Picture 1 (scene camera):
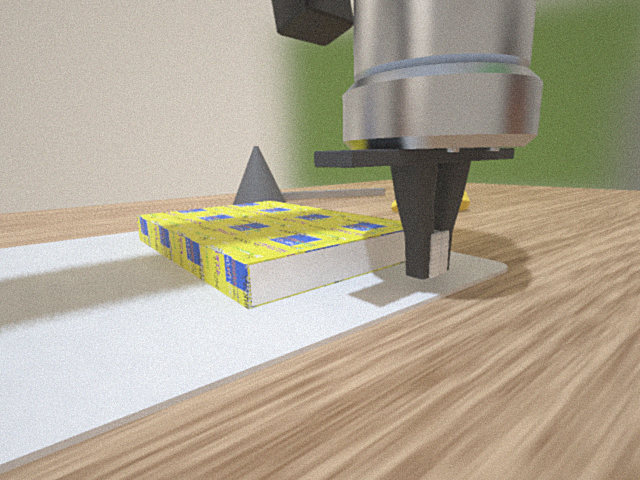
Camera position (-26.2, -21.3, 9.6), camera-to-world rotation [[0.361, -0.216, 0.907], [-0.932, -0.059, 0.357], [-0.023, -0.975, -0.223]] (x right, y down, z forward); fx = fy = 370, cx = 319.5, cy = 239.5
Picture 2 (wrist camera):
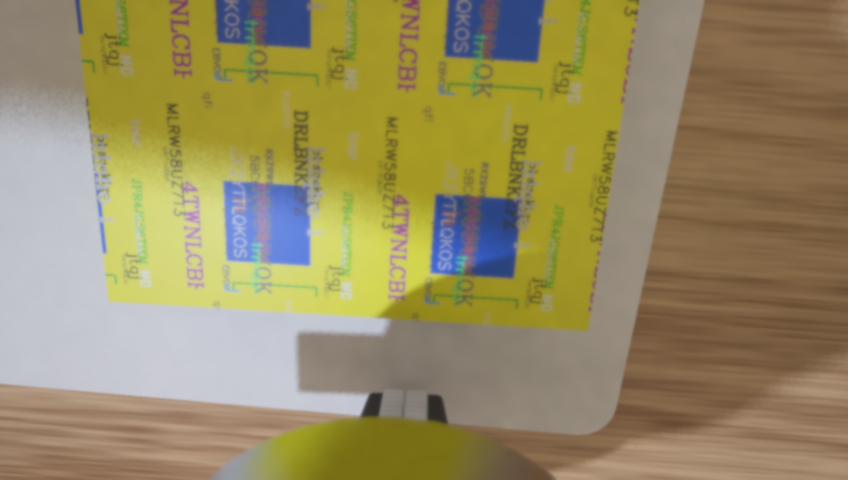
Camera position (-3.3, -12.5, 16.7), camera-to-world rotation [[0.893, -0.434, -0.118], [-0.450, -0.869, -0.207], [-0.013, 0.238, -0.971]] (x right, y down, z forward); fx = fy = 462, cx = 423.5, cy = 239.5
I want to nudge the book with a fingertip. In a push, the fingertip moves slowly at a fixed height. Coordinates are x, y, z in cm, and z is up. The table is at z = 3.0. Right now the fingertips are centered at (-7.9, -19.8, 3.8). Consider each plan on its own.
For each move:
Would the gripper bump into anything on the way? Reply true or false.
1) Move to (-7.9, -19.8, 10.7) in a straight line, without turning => false
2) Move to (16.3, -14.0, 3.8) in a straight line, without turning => true
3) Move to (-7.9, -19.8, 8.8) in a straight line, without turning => false
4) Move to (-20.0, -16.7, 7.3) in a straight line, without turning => false
